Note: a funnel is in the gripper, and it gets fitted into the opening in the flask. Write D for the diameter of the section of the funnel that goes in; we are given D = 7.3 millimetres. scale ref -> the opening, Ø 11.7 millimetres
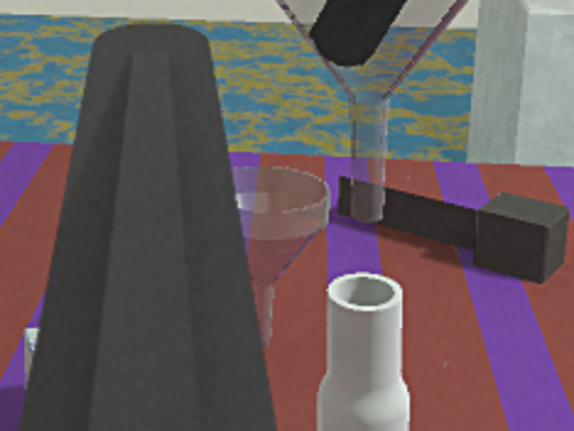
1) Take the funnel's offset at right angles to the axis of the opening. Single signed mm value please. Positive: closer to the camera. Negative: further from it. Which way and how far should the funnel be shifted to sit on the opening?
-1.6

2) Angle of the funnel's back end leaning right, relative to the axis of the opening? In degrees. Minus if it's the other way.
0
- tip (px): (367, 215)
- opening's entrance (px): (365, 291)
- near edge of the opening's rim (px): (364, 306)
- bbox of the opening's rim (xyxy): [336, 277, 394, 306]
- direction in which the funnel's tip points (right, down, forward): [0.05, 0.94, 0.34]
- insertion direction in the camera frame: [0.05, 0.94, 0.33]
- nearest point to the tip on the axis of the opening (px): (366, 212)
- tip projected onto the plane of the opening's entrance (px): (366, 295)
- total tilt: 0°
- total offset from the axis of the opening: 1.6 mm
